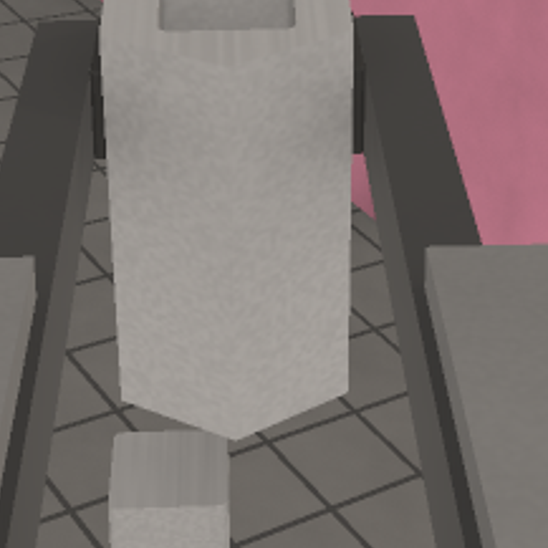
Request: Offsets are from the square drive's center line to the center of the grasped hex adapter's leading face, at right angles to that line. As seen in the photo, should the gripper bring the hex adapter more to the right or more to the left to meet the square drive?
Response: It should bring it more to the left.
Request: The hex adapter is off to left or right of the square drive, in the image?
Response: Right
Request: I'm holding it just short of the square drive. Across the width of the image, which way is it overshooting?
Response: To the right.
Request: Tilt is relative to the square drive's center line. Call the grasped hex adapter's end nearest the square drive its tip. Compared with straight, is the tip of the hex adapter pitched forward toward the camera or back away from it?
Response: The tip is pitched back away from the camera.
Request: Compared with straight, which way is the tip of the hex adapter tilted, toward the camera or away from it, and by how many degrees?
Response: Away from the camera, 3°
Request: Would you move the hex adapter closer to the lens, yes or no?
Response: Yes
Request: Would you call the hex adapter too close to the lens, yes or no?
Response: No
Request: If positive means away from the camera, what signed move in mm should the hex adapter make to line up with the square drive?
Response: -4.1 mm
